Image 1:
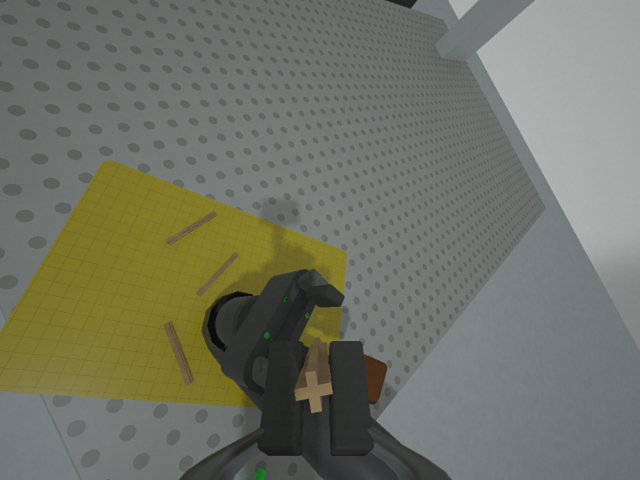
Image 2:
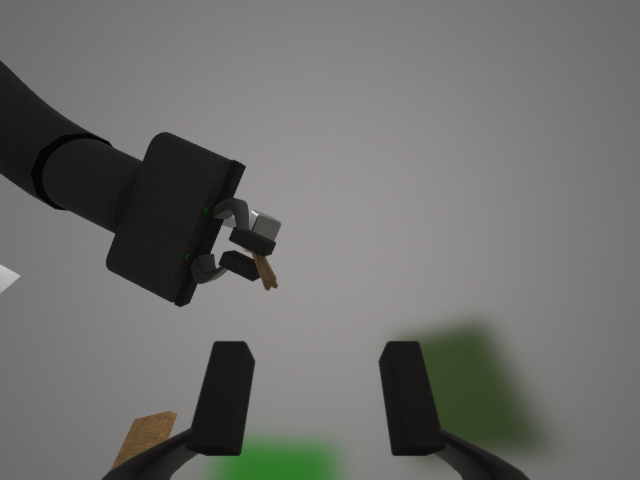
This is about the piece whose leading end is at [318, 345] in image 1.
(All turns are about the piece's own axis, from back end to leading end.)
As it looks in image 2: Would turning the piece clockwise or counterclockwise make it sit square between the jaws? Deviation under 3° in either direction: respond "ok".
counterclockwise
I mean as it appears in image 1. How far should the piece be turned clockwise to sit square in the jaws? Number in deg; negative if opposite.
+10
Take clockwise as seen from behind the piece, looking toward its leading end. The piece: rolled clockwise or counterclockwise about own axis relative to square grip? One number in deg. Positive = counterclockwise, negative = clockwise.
+10
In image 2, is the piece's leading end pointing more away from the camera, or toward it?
toward
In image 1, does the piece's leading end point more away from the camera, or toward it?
away
